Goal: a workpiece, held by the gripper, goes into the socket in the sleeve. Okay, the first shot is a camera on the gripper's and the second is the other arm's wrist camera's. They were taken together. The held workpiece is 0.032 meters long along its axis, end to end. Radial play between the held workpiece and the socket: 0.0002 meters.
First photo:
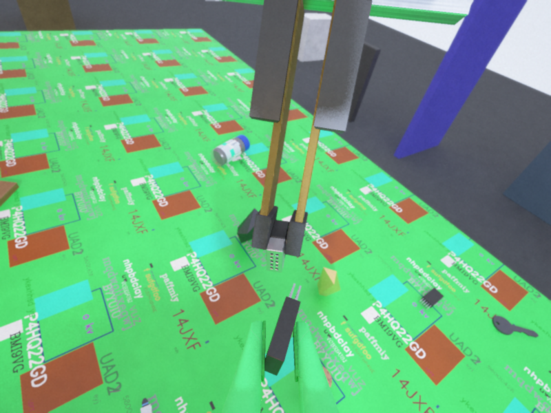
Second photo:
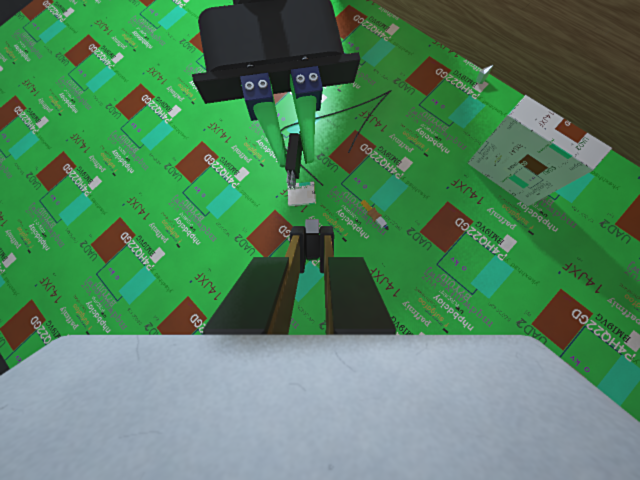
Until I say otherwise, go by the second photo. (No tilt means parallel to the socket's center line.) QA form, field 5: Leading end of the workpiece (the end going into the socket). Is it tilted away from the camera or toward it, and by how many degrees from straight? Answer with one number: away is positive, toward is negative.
-2°

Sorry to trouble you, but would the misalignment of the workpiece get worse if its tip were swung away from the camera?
No

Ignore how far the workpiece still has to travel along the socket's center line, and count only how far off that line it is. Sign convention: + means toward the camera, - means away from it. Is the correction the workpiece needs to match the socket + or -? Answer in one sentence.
The correction is -.

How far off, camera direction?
6.6 mm too close to the camera.

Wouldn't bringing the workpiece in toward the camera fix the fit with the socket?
No

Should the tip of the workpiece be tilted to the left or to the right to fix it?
The tip should be tilted to the right.

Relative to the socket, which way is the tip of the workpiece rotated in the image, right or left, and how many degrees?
Left, 7 degrees

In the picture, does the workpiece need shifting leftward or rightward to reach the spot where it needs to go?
It needs shifting rightward.

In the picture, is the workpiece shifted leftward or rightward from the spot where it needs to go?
It's shifted leftward.
